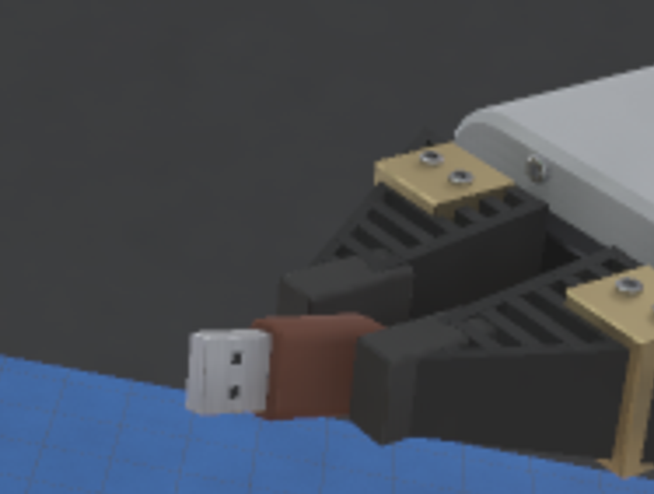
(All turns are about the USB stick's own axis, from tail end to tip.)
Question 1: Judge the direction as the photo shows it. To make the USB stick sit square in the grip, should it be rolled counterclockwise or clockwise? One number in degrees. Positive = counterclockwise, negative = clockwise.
-16
